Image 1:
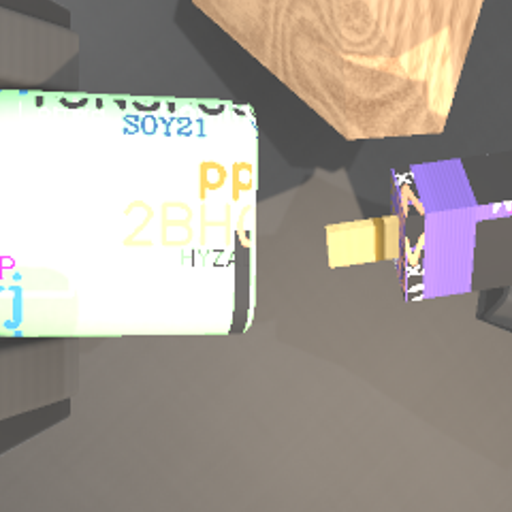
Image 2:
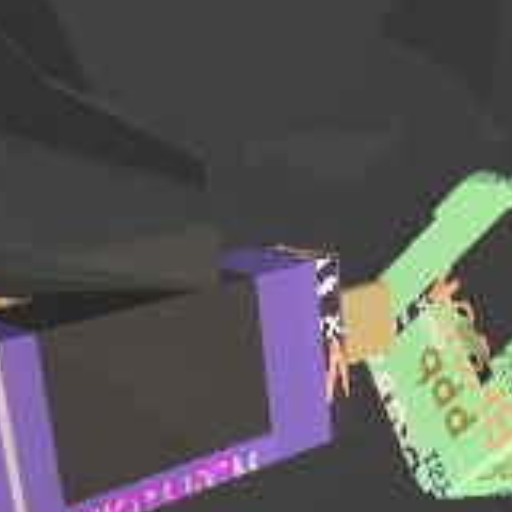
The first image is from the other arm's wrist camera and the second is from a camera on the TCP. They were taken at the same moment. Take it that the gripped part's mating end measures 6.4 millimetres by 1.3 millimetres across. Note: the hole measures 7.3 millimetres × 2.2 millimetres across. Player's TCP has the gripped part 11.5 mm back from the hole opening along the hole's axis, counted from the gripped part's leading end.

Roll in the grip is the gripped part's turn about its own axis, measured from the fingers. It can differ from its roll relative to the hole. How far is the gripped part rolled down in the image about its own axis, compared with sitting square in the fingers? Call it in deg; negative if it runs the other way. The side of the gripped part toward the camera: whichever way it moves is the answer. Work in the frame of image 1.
-14
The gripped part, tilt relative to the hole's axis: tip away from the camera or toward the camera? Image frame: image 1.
Away
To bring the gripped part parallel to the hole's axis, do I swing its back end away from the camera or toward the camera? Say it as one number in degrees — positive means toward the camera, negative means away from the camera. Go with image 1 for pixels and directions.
-13
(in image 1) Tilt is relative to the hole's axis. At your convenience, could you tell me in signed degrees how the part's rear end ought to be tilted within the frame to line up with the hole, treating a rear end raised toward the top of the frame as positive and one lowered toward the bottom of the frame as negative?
-9°
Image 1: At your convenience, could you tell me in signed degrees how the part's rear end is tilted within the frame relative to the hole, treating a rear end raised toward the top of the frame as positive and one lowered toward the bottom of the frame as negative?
+9°
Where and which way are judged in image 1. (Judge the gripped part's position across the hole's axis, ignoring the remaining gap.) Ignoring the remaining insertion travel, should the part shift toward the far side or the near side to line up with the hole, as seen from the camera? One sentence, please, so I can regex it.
It should shift toward the near side.
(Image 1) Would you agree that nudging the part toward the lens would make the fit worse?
No
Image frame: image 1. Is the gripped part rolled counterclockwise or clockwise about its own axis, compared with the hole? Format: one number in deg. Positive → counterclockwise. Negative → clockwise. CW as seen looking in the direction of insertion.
-44
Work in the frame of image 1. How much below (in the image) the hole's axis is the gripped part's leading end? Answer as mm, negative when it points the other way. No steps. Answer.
2
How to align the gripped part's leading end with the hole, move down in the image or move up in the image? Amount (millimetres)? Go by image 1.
Up, 2 mm
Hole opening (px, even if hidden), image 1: (238, 230)
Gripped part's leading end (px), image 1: (327, 247)
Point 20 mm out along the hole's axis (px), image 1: (398, 232)
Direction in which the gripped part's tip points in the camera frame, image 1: [-0.99, 0.15, -0.01]
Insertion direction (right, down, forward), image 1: [-0.97, -0.02, -0.23]
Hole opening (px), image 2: (472, 347)
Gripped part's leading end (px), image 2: (387, 314)
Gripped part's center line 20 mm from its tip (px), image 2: (204, 371)
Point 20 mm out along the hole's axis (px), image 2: (308, 339)
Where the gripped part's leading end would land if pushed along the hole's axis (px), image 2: (477, 321)
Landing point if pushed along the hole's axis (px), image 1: (235, 246)
